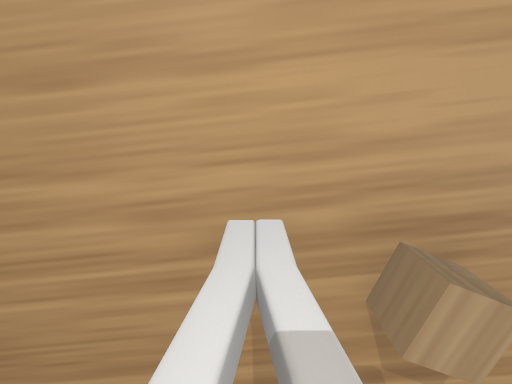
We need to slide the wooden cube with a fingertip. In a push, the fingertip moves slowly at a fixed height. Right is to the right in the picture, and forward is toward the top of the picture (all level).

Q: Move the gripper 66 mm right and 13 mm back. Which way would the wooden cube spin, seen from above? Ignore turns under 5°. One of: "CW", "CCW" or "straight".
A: CW

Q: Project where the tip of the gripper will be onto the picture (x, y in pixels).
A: [449, 274]

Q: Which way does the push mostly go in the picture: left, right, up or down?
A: right

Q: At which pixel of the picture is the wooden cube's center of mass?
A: [435, 306]

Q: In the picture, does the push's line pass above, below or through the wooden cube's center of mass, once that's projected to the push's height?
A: Above it

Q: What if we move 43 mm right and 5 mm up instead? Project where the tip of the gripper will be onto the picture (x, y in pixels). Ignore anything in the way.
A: [393, 244]

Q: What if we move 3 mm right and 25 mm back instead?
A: [263, 303]

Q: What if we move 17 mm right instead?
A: [307, 238]
